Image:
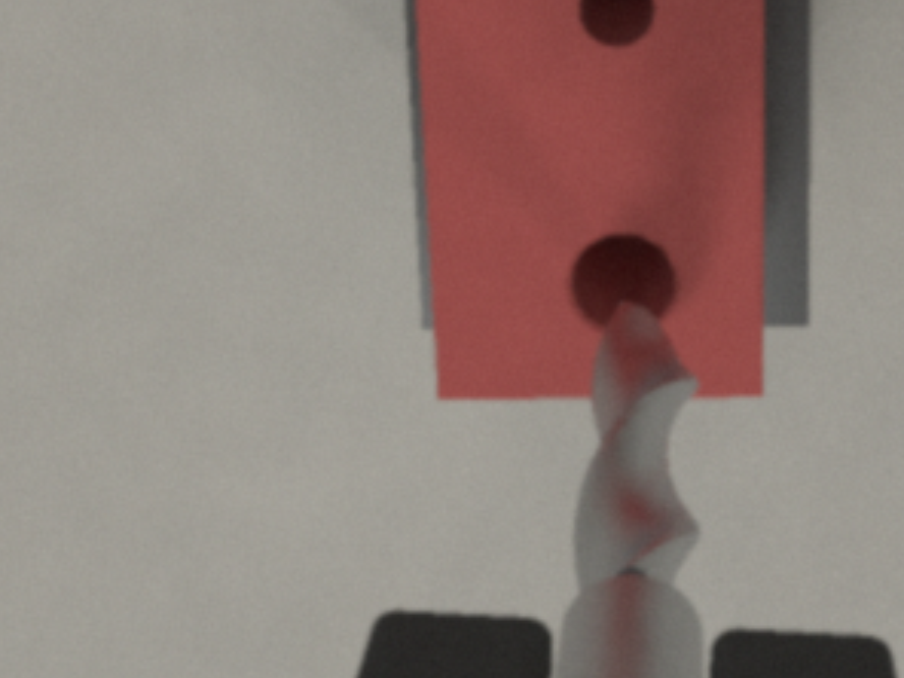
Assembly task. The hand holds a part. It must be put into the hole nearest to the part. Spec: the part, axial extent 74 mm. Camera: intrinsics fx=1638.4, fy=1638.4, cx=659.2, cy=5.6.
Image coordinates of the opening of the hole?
(623, 284)

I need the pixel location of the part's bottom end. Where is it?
(647, 344)

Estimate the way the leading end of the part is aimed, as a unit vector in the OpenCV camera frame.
[0.02, -0.23, 0.97]

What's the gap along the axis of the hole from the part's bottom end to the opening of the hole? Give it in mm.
7.4 mm

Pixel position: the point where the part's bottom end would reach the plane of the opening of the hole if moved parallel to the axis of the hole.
(649, 308)

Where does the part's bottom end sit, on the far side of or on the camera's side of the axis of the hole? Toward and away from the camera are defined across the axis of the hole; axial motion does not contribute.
far side

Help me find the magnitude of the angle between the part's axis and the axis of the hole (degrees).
0
